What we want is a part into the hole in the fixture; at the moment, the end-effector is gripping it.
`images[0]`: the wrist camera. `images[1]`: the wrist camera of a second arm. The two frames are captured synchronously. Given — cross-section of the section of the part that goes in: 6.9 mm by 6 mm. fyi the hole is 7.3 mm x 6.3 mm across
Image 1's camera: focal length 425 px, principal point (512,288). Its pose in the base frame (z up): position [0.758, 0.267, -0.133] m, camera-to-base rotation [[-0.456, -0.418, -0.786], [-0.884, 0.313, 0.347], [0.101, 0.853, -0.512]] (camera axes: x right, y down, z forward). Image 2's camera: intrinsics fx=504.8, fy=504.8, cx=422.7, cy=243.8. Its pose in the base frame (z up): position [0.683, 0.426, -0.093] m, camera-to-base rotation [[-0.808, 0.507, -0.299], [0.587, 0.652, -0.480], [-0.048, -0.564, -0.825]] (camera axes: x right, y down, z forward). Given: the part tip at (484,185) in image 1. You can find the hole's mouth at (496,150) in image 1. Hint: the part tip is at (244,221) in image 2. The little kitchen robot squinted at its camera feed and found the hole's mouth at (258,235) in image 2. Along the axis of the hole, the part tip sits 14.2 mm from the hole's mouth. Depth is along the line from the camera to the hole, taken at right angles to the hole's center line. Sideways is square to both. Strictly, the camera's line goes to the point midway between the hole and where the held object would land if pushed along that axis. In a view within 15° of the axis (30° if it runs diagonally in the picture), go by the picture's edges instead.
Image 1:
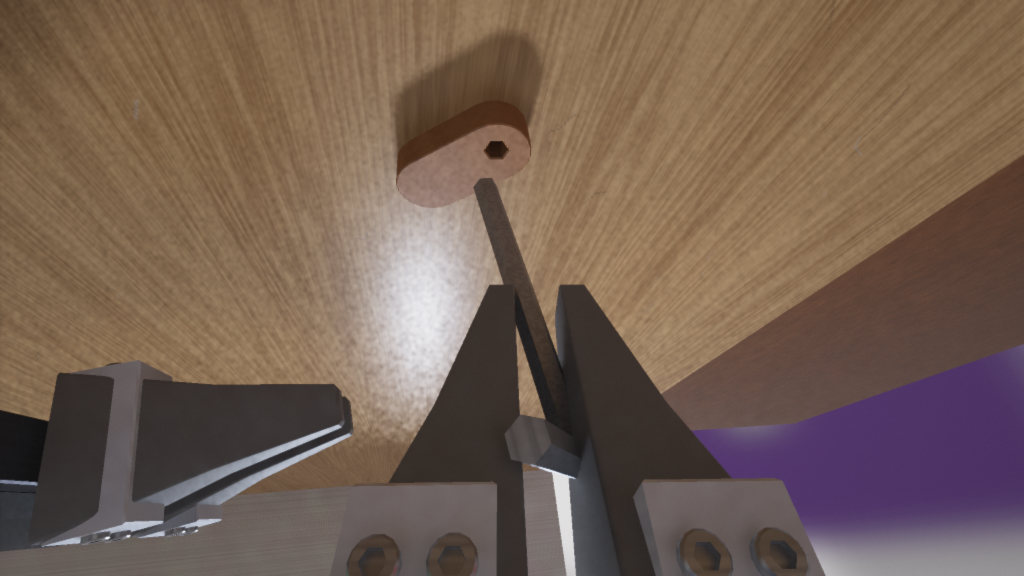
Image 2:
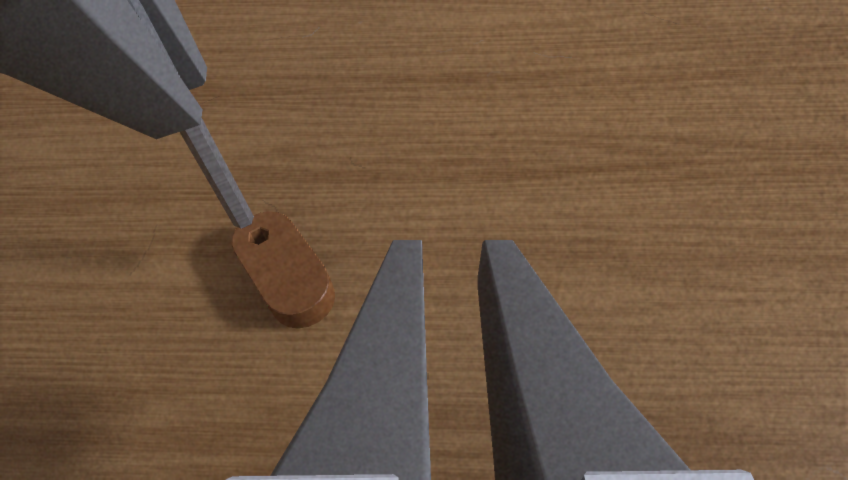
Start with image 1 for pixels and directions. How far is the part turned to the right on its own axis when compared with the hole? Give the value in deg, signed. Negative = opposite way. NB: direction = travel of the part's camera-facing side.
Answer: 5
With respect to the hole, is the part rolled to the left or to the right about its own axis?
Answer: right
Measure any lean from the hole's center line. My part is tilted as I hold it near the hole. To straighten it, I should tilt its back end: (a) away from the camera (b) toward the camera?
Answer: a
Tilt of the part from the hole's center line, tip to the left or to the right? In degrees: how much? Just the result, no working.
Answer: 9° left
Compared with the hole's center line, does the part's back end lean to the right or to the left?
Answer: right
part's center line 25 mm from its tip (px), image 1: (506,249)
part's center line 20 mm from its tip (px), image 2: (218,174)
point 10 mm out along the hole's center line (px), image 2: (249,218)
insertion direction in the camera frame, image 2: [0.05, 0.56, 0.82]
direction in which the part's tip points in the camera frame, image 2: [0.13, 0.67, 0.73]
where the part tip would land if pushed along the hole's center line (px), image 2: (258,246)
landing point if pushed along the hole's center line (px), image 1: (481,151)
